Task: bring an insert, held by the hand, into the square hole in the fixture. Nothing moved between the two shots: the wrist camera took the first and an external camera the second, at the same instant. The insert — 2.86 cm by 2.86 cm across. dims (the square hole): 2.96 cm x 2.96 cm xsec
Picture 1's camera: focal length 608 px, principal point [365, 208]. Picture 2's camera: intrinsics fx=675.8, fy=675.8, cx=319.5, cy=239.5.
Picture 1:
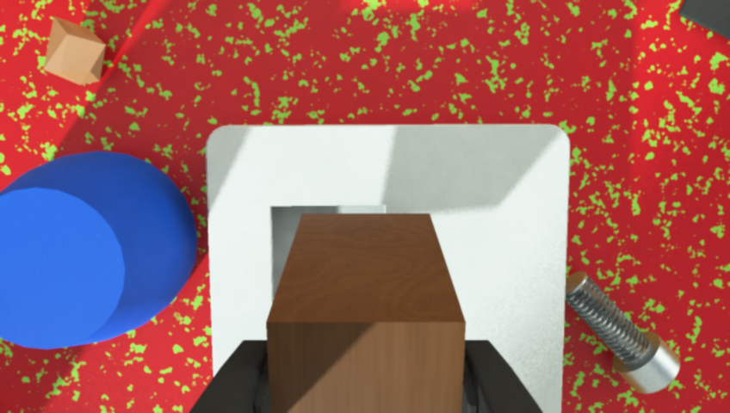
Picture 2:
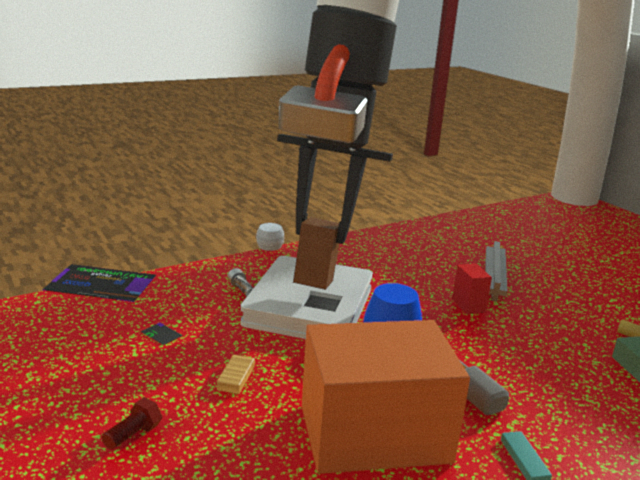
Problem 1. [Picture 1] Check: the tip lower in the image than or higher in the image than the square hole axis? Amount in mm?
1.1 mm higher
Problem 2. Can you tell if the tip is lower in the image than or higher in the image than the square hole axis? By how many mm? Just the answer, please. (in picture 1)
1.1 mm higher
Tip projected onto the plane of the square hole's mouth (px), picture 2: [312, 299]
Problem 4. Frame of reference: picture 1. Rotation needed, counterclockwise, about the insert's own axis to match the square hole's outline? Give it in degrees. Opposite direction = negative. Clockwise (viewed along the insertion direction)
0
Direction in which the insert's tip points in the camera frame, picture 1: [0.00, -0.29, 0.96]
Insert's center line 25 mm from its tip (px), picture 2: [317, 253]
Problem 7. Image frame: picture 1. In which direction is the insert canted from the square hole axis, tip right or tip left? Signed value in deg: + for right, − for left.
3
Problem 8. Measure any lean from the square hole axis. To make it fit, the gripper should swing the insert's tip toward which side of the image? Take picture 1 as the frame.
Left
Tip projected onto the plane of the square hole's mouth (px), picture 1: [362, 258]
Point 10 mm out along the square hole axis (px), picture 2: [323, 290]
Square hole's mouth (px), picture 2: [322, 300]
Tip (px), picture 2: [313, 281]
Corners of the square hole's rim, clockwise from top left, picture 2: [310, 290], [343, 296], [335, 312], [301, 305]
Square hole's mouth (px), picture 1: [328, 262]
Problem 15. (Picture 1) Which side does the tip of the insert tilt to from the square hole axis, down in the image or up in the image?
Up
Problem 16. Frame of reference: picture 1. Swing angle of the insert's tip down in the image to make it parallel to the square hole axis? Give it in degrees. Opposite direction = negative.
10
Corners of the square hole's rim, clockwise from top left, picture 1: [269, 206], [385, 204], [385, 317], [272, 319]
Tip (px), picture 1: [365, 272]
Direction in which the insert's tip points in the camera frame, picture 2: [-0.15, 0.96, 0.24]
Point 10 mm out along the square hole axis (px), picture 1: [328, 270]
